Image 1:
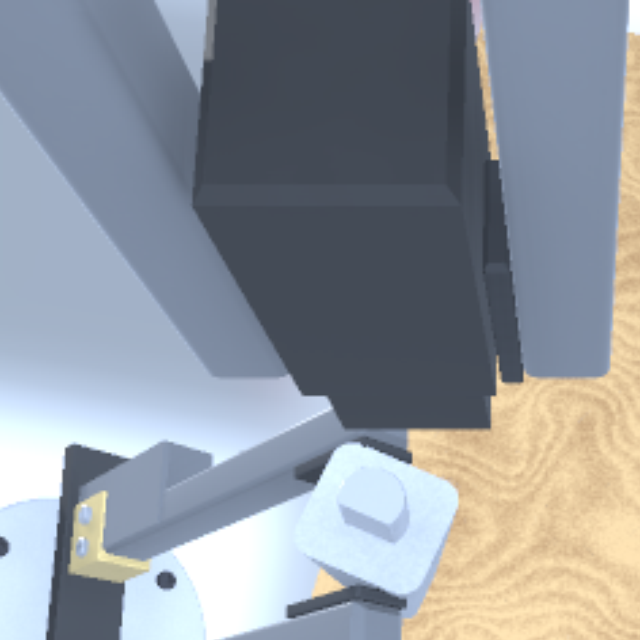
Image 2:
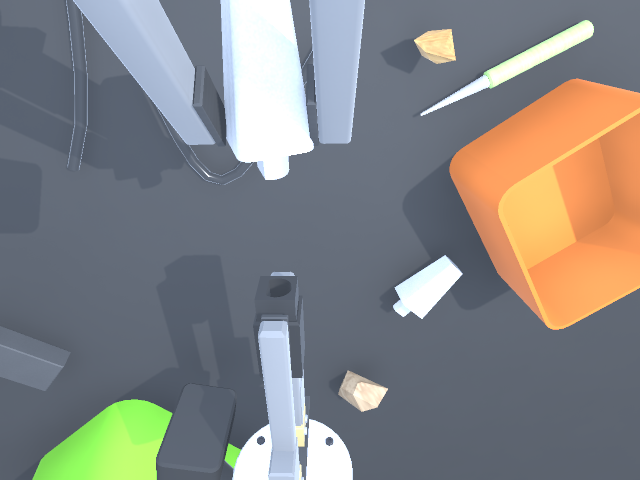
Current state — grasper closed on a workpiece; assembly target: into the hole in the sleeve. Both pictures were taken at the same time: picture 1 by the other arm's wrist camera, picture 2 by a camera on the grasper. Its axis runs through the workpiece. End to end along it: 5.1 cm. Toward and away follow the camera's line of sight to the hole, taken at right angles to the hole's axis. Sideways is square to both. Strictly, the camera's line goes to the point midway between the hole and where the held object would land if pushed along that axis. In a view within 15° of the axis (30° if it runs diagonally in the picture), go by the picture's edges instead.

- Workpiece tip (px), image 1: [371, 498]
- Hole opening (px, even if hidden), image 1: [419, 361]
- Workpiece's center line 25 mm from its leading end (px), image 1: [384, 544]
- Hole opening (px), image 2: [276, 287]
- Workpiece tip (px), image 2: [271, 172]
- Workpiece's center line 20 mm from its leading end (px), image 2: [264, 105]
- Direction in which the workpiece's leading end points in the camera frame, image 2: [0.02, 0.80, 0.59]
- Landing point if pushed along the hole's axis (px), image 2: [283, 314]
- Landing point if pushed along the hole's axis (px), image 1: [276, 326]
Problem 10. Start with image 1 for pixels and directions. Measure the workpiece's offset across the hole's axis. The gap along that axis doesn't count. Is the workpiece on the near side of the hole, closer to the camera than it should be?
No
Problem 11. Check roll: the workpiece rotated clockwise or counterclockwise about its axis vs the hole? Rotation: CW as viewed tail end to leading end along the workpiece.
Counterclockwise
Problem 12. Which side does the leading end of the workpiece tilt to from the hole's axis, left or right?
Right
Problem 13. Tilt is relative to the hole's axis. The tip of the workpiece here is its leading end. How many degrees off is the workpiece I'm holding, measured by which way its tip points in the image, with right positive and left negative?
5°
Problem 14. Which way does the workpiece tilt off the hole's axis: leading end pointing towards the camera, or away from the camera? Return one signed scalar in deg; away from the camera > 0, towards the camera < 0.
-2
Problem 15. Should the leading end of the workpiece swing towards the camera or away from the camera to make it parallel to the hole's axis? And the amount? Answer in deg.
2 deg away
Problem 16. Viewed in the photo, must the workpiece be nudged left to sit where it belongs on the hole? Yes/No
No
